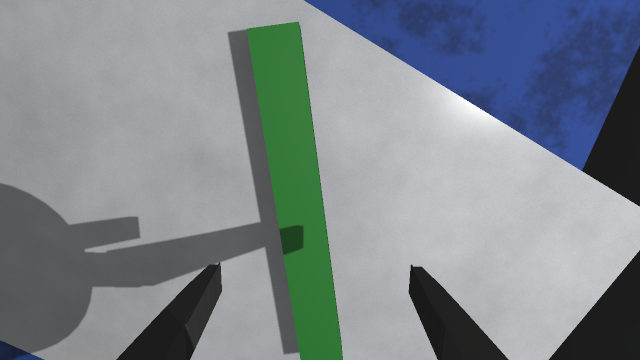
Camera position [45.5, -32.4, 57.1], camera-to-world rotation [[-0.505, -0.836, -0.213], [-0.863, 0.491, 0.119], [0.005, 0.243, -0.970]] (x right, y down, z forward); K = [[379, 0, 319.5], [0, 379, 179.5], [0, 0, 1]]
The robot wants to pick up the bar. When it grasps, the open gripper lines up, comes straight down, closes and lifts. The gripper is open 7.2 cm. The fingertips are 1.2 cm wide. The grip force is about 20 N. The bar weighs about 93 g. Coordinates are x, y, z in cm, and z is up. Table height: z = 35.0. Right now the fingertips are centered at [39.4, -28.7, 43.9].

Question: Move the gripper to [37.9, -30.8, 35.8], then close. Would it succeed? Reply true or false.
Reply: false

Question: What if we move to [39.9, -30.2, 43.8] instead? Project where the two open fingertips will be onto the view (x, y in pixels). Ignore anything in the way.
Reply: [248, 244] and [438, 246]

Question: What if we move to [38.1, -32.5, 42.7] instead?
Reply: [324, 243] and [498, 245]

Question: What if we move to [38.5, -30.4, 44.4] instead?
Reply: [270, 280] and [465, 282]
